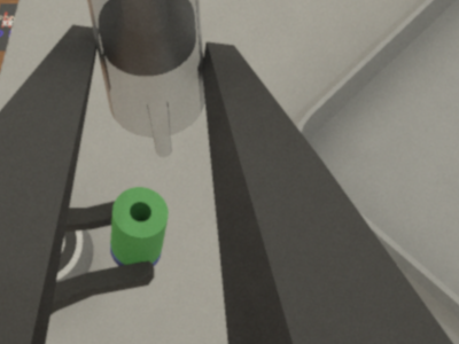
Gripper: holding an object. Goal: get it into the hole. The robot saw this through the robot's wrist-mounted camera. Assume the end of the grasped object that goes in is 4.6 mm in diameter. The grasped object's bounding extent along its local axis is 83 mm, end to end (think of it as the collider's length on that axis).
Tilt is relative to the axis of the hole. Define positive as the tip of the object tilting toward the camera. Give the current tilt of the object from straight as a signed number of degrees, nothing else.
1.8

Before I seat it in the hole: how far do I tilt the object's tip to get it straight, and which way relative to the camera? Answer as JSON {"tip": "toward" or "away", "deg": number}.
{"tip": "away", "deg": 1.8}

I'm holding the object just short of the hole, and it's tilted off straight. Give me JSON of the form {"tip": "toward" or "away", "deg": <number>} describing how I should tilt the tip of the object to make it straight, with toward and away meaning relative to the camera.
{"tip": "away", "deg": 1.8}

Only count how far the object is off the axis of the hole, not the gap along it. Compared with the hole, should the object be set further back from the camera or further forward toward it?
Further forward

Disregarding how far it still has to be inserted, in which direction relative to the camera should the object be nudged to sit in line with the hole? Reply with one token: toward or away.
toward

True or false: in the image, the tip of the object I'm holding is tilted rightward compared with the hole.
True

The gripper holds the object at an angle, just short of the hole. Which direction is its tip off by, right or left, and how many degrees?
Right, 9.0 degrees

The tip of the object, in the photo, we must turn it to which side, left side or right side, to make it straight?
left

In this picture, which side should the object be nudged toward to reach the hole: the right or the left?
It should be nudged toward the left.

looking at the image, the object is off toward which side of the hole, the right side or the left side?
the right side

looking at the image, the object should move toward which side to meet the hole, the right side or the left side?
the left side
